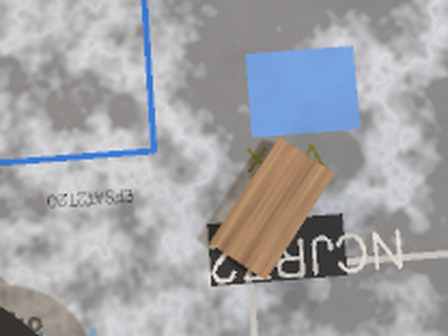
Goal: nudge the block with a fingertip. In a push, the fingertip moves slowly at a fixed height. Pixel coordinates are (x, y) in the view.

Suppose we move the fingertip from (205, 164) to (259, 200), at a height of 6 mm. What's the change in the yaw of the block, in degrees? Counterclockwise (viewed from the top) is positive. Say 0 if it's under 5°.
0
